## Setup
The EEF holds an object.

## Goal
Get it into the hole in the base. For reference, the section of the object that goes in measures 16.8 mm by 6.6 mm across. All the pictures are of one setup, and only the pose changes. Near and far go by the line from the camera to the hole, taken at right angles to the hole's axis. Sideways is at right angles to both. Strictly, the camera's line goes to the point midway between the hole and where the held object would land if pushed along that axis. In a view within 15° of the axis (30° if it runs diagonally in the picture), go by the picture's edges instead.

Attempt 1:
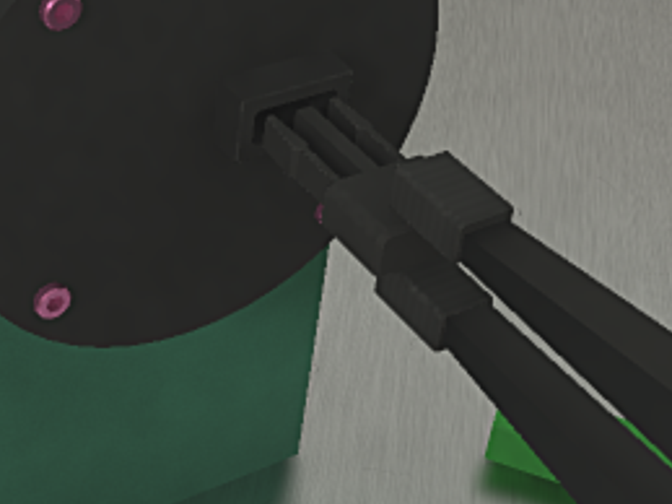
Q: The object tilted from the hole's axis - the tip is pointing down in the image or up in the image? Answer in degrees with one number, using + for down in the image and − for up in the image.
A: 0
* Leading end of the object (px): [300, 122]
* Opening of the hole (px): [295, 117]
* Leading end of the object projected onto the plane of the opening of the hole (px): [295, 117]

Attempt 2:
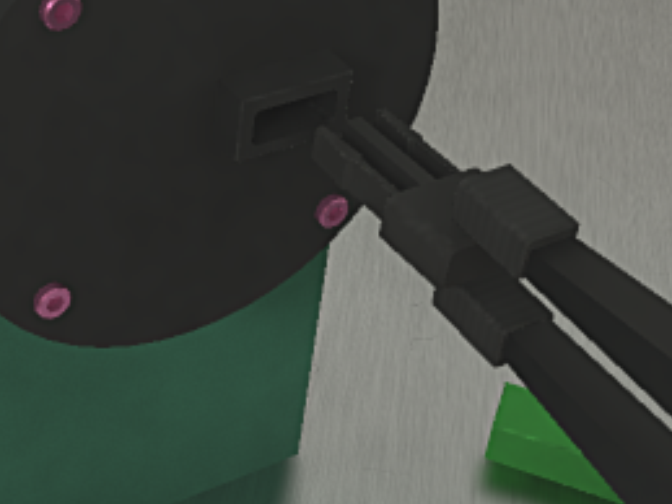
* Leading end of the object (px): [347, 132]
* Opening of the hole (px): [295, 117]
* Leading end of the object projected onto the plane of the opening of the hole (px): [322, 109]

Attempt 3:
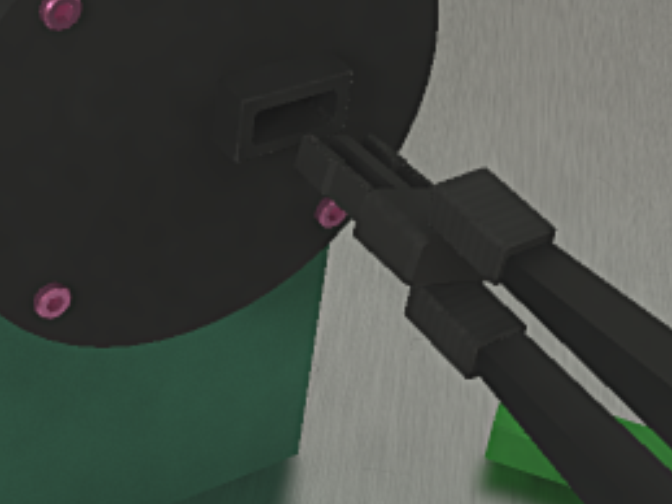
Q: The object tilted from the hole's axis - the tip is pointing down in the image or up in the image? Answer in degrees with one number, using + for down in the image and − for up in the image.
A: 2
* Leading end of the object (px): [333, 150]
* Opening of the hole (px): [295, 117]
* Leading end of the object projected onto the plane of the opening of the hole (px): [309, 127]

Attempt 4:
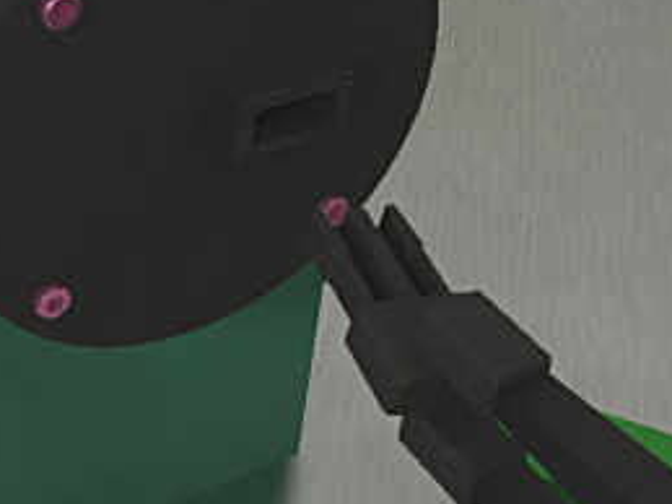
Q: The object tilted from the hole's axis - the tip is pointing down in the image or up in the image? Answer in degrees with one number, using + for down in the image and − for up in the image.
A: -12
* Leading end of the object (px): [349, 221]
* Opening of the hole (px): [295, 117]
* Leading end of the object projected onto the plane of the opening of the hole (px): [268, 143]

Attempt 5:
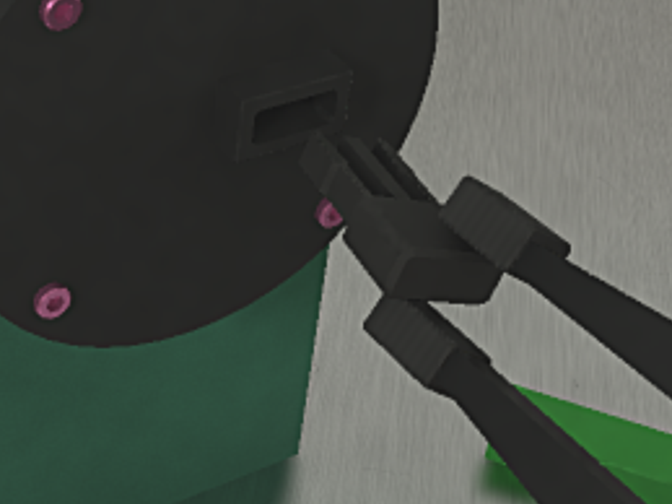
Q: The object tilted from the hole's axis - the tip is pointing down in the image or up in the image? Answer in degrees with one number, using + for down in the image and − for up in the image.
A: -5
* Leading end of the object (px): [342, 151]
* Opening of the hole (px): [295, 117]
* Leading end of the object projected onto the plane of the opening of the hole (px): [302, 115]

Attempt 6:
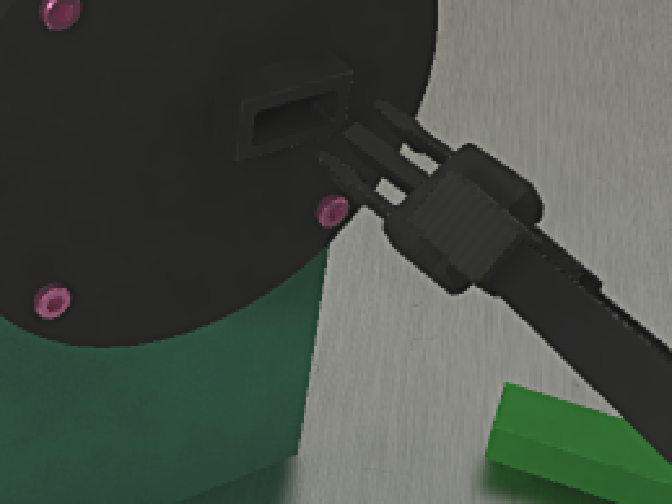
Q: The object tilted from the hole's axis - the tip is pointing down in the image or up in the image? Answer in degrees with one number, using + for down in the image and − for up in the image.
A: 4
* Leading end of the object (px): [354, 138]
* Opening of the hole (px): [295, 117]
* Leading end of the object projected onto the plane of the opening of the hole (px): [323, 110]

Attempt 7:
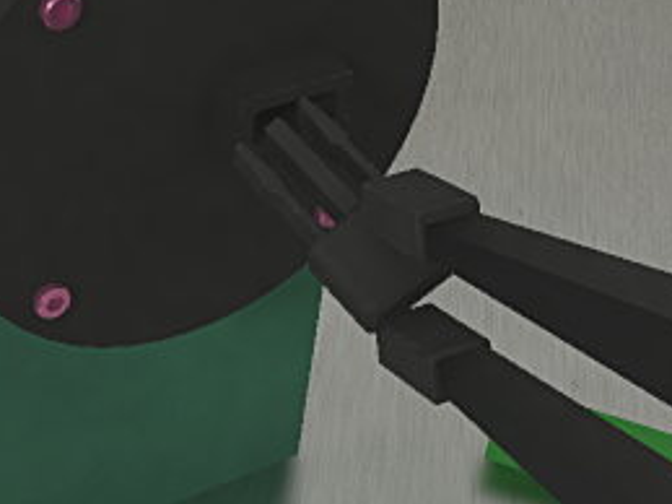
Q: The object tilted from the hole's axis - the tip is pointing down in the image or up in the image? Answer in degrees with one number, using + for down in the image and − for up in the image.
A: -3
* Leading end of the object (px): [270, 130]
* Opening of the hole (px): [295, 117]
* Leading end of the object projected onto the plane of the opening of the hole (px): [237, 99]

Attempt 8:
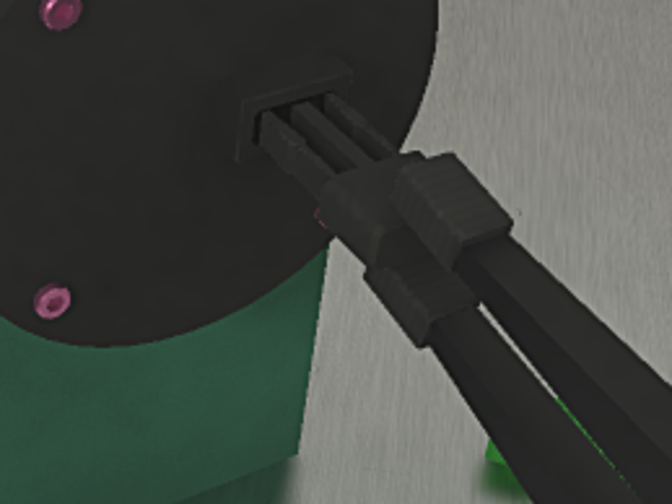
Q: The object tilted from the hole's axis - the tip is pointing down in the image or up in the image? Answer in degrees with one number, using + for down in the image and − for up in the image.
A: 0
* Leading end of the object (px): [296, 117]
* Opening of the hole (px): [295, 117]
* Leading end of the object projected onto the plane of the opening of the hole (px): [296, 117]
